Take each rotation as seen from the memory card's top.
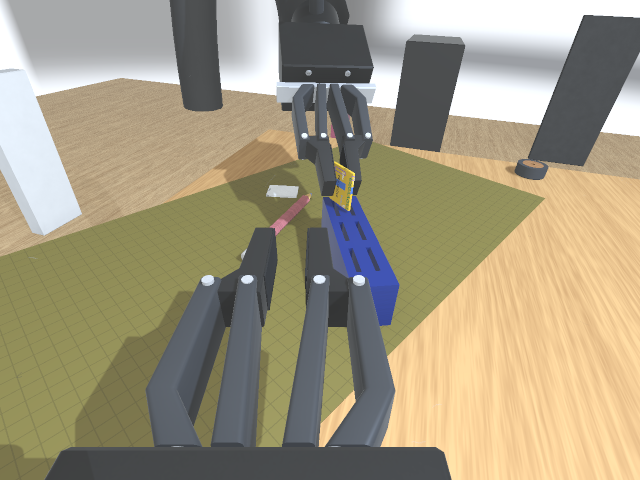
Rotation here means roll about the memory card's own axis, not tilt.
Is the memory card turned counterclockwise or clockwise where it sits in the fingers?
counterclockwise
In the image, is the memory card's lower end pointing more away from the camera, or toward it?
away
